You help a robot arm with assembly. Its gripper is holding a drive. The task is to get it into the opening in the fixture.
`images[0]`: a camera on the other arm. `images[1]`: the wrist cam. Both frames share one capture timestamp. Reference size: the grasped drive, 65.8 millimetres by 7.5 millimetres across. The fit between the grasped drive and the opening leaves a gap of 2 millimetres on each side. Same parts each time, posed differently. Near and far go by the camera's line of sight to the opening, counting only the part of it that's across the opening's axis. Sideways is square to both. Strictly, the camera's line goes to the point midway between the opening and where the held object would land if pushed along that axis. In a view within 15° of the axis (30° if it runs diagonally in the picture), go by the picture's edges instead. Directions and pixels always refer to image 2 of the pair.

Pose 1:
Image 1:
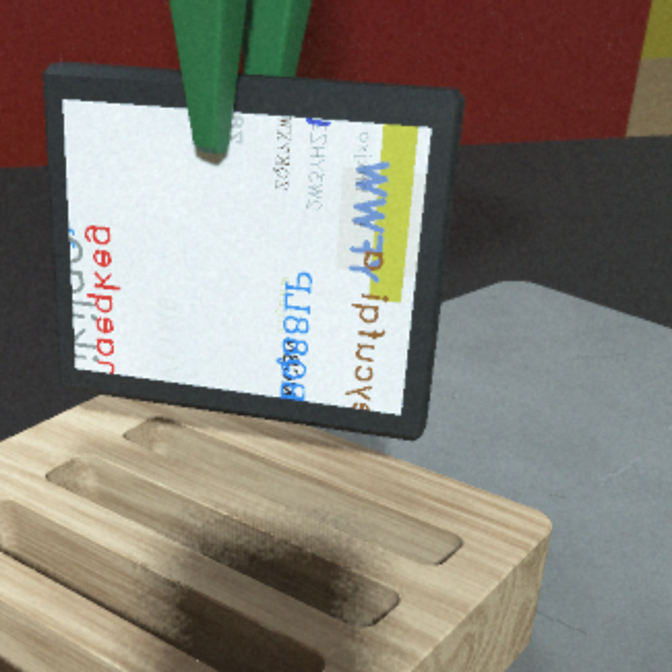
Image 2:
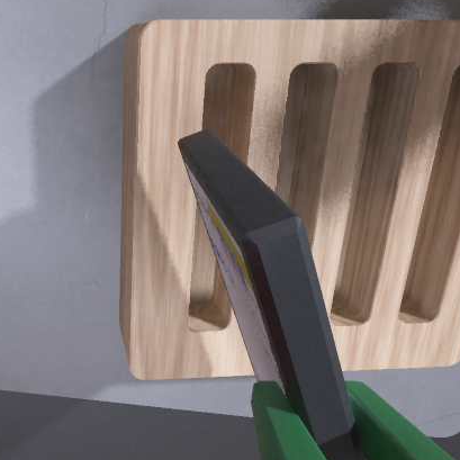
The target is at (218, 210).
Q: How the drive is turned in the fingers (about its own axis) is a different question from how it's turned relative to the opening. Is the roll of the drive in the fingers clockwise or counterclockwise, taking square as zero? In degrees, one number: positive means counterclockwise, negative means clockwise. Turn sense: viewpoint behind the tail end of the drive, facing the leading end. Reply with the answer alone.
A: 21

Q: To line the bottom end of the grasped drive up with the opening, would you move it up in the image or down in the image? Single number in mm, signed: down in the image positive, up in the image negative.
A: -9.0

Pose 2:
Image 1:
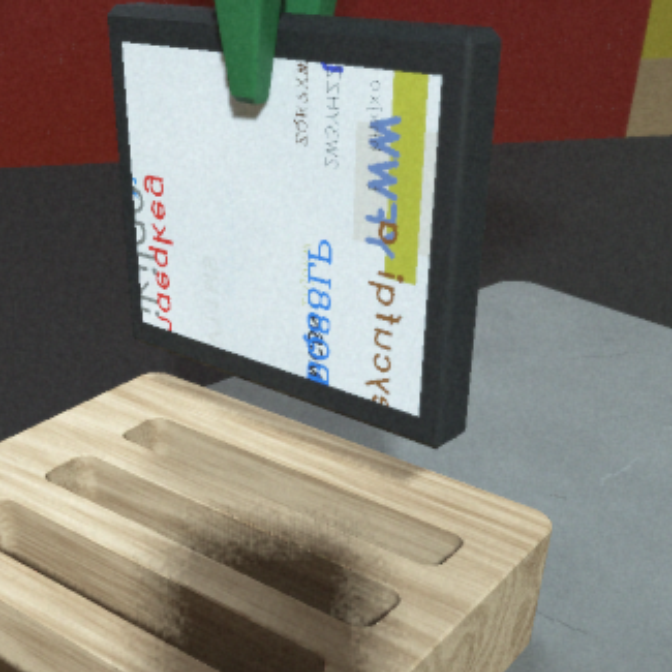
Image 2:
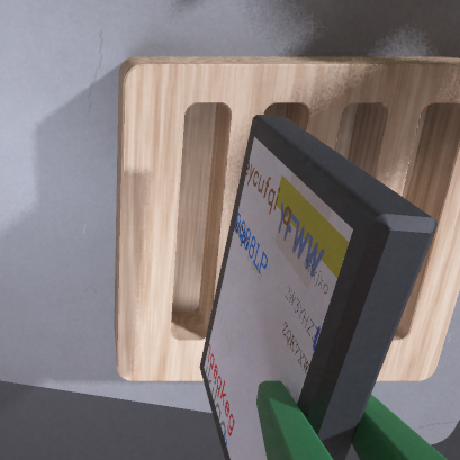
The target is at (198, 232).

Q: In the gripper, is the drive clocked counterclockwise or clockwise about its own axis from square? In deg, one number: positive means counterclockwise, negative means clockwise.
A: -5

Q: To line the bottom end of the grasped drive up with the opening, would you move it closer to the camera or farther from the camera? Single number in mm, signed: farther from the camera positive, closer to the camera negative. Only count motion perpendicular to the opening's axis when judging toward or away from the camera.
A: 0.5

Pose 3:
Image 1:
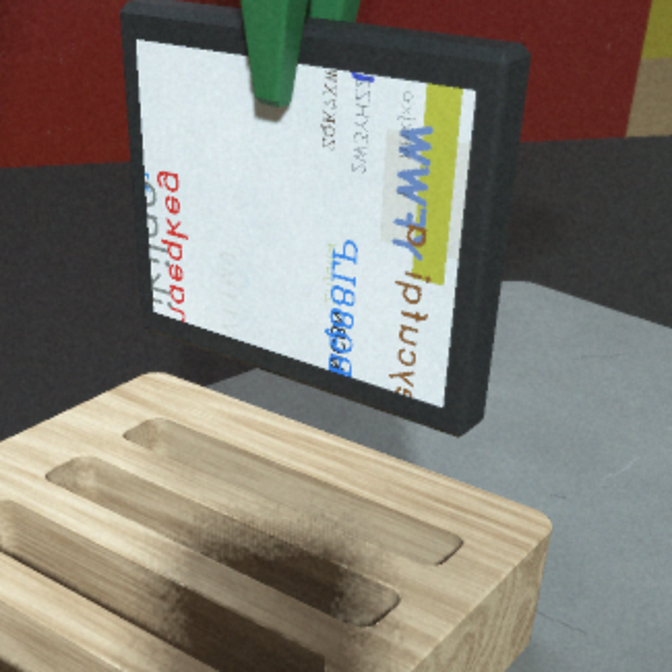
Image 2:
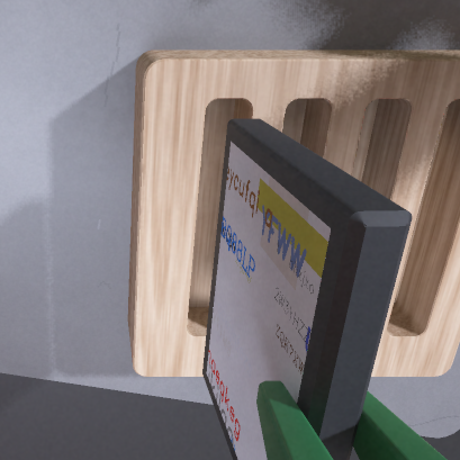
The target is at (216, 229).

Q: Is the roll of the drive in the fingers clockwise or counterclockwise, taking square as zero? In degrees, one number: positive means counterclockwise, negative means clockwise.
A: 0

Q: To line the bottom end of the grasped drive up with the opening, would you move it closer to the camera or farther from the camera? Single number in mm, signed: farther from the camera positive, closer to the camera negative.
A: 2.6

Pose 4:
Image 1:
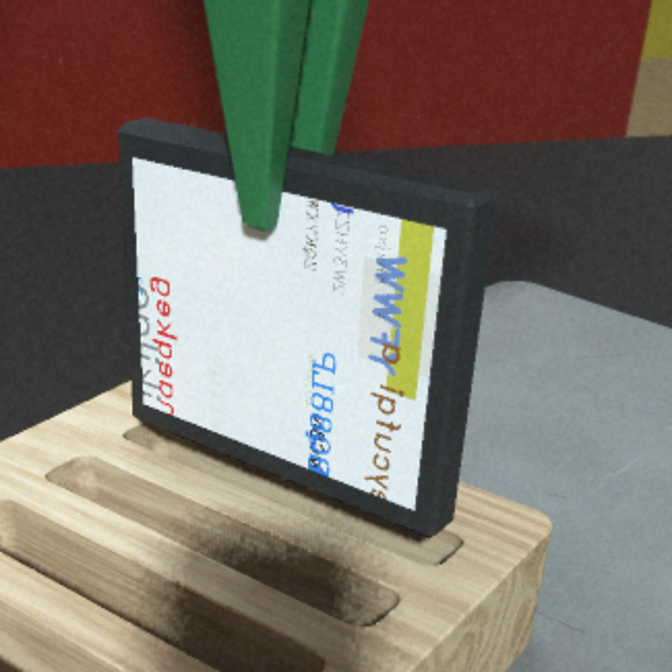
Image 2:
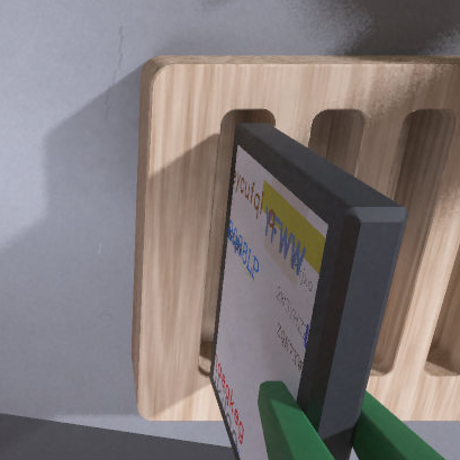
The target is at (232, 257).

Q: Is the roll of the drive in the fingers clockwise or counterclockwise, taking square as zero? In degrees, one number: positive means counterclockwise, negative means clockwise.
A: 0

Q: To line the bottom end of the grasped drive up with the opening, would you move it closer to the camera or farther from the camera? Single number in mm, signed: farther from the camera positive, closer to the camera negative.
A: 0.0

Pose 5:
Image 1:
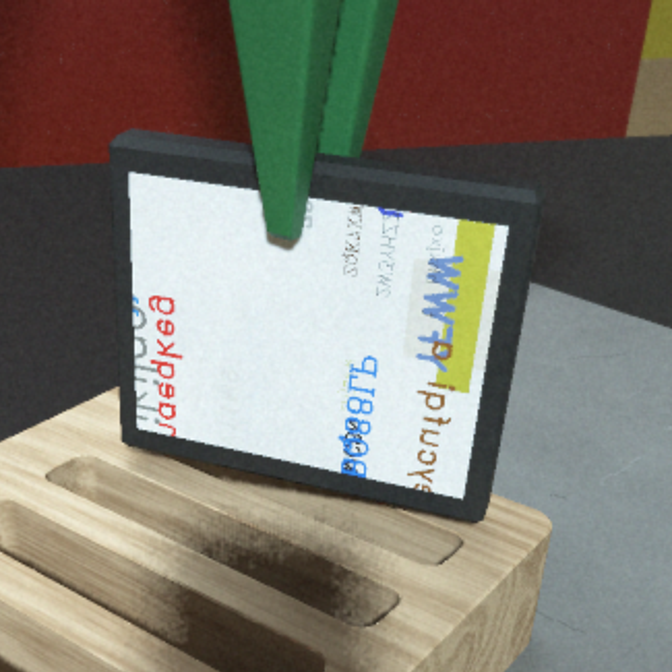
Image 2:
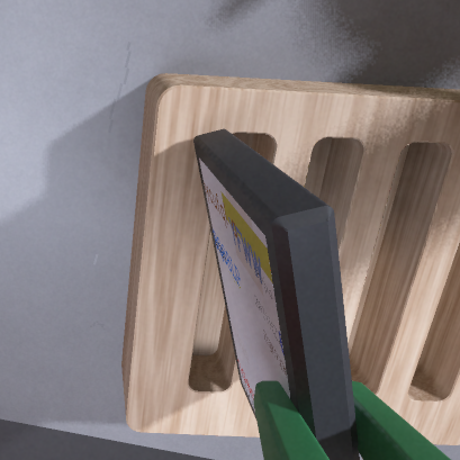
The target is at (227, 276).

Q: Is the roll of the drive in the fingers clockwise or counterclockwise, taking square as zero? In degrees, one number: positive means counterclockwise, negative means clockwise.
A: 15

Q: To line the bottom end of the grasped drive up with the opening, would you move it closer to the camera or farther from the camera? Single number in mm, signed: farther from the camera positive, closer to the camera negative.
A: 3.3

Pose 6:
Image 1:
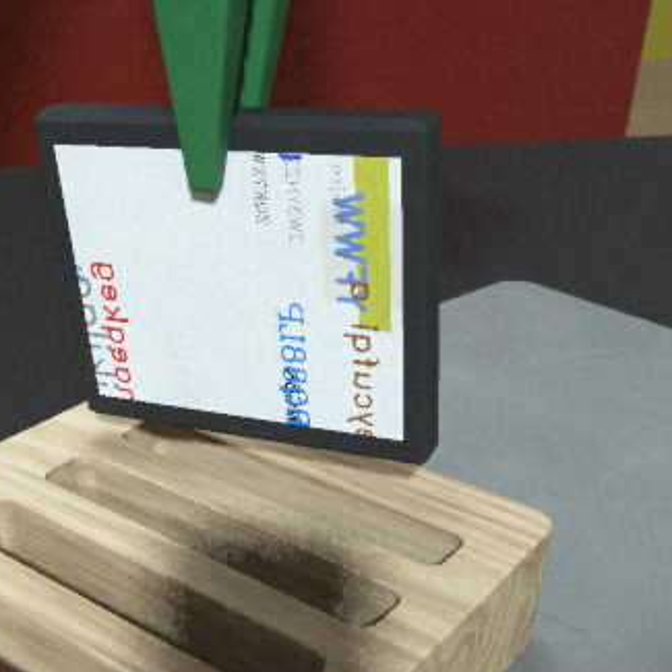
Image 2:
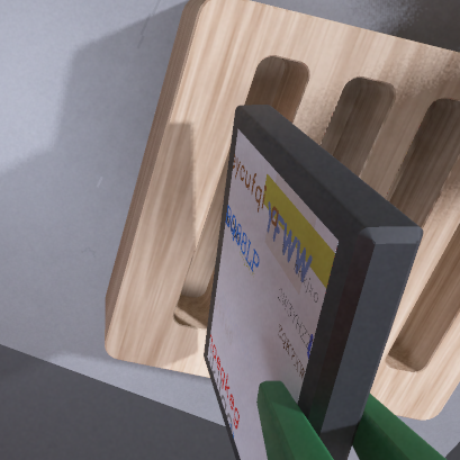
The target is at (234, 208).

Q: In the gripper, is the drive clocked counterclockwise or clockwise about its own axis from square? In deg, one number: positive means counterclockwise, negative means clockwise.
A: 0

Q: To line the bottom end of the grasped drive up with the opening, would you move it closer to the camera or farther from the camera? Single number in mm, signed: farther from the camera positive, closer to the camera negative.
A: -4.3
